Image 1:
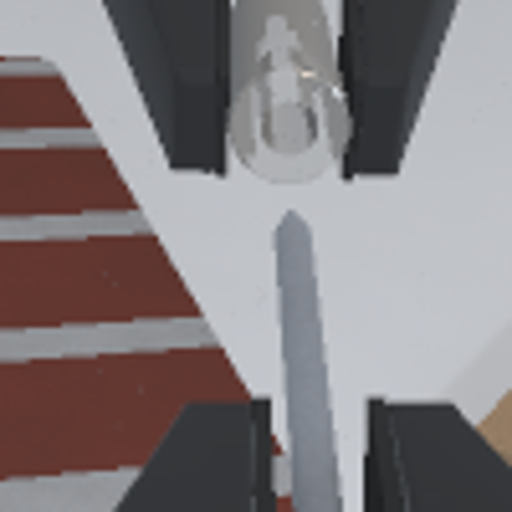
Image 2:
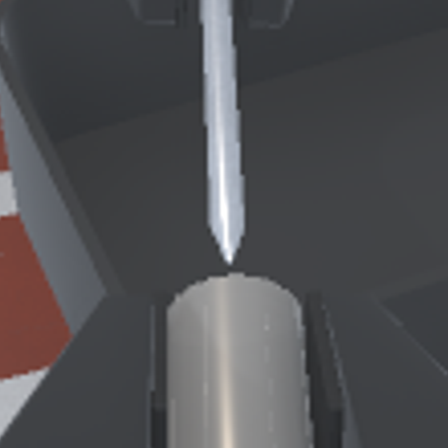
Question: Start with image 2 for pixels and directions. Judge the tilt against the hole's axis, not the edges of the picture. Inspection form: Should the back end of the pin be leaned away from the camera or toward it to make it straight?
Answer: The back end should be leaned 4° toward the camera.
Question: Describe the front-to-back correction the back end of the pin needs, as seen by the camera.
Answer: Leaning toward the camera
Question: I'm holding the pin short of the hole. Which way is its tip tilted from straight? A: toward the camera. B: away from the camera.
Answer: A
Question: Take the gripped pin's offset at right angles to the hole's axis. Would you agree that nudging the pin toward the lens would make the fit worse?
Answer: No
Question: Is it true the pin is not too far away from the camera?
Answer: No
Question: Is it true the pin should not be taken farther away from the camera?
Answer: Yes
